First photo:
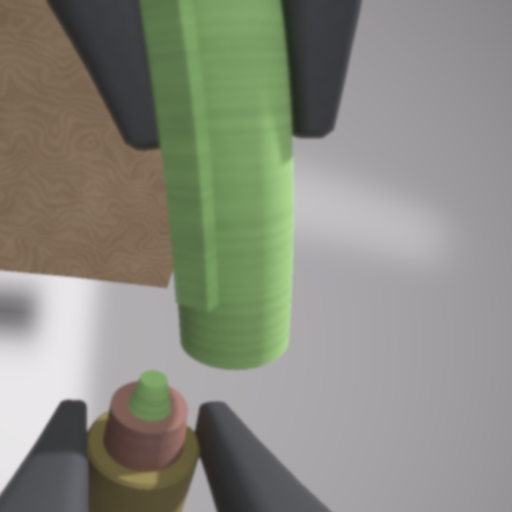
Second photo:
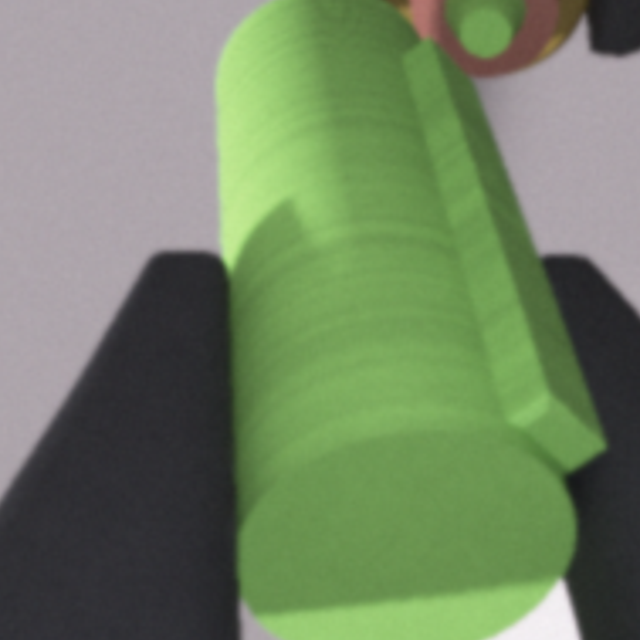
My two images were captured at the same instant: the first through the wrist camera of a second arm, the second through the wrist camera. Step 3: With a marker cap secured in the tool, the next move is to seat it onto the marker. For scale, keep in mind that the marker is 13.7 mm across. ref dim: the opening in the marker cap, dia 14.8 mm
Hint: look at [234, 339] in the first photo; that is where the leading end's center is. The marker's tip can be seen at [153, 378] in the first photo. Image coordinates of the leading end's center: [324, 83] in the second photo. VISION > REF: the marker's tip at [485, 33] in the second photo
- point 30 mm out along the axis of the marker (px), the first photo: [180, 181]
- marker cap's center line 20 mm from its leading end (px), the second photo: [349, 224]
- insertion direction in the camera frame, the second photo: [0.18, -0.39, 0.91]
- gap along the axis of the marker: 5.3 mm
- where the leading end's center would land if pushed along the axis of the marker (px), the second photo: [331, 57]
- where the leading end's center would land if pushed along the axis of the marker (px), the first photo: [227, 366]
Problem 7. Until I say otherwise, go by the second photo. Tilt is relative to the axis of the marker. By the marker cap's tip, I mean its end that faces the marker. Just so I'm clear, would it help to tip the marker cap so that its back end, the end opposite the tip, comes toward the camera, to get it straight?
Yes
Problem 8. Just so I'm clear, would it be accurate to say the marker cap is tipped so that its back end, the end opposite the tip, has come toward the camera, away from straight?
No
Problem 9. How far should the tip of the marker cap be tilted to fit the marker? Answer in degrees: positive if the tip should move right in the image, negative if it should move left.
+11°
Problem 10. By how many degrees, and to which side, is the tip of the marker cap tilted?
11° to the left
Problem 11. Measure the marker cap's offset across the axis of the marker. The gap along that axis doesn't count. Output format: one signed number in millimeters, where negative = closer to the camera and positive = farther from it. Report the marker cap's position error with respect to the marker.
3.8
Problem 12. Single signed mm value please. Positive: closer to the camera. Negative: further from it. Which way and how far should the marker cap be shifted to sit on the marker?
3.8
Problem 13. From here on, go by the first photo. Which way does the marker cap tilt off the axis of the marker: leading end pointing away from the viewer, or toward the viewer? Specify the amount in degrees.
1° toward
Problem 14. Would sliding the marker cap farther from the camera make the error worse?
Yes
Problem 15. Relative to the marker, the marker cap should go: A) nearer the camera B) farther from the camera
A
